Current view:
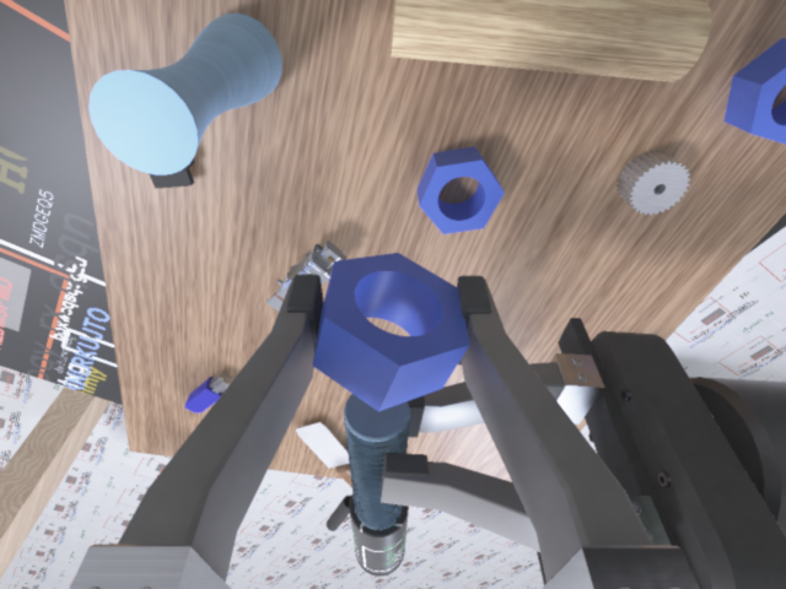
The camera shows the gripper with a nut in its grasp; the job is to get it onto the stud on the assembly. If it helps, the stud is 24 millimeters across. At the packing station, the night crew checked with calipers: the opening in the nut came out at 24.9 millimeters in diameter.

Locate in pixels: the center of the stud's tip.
(376, 409)
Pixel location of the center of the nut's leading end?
(380, 348)
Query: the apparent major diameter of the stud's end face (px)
62
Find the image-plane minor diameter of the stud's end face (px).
54
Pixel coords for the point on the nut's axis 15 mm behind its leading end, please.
(393, 314)
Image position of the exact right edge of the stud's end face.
(407, 408)
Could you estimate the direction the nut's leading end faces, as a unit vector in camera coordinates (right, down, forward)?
[-0.28, 0.71, 0.65]
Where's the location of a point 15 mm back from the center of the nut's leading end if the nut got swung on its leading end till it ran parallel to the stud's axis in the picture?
(379, 313)
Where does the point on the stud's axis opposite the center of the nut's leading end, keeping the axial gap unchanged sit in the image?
(375, 352)
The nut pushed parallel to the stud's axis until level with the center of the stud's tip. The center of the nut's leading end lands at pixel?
(380, 404)
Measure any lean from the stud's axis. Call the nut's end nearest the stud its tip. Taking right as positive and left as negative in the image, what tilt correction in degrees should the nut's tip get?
15°
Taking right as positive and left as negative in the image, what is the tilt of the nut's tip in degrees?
-15°
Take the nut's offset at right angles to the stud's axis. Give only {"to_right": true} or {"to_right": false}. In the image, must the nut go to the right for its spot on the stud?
{"to_right": false}
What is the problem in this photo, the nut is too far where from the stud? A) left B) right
B
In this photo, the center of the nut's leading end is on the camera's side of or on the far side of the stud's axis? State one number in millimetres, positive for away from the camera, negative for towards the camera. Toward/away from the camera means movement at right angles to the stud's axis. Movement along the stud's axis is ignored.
1.7
